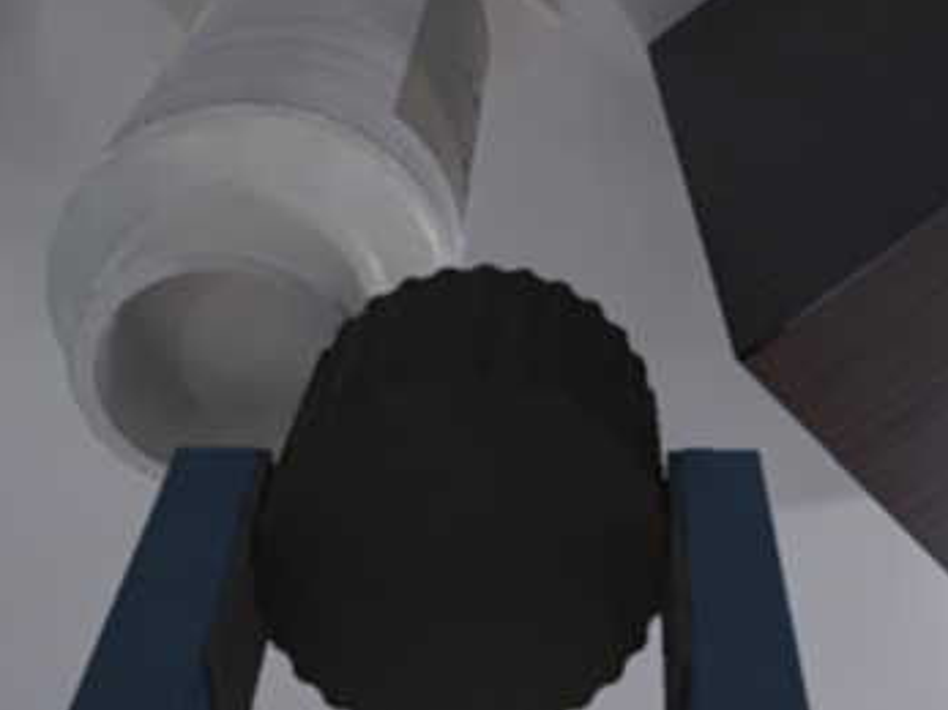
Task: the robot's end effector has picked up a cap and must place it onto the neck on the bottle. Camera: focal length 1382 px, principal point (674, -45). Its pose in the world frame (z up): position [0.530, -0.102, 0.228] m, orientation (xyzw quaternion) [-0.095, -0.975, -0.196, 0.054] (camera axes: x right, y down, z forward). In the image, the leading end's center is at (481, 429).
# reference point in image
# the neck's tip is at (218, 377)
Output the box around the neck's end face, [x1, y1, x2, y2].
[71, 251, 362, 494]

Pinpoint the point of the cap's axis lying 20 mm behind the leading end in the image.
(465, 546)

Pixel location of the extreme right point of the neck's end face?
(359, 404)

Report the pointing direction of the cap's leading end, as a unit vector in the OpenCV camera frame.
[-0.06, -0.20, 0.98]

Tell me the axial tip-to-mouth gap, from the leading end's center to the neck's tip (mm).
6.3 mm

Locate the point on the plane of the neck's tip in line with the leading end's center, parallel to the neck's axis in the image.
(485, 392)

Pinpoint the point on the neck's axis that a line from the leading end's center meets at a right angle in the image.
(203, 413)

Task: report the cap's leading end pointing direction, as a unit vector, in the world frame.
[-0.05, 0.19, -0.98]

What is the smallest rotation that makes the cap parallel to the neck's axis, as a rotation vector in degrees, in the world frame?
[-7, 1, 0]

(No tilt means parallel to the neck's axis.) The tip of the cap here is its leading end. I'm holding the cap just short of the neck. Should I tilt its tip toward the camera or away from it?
Toward the camera.

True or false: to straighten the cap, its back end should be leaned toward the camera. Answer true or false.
false

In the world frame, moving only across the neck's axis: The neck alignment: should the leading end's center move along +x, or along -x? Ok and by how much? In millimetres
+x, 27.3 mm
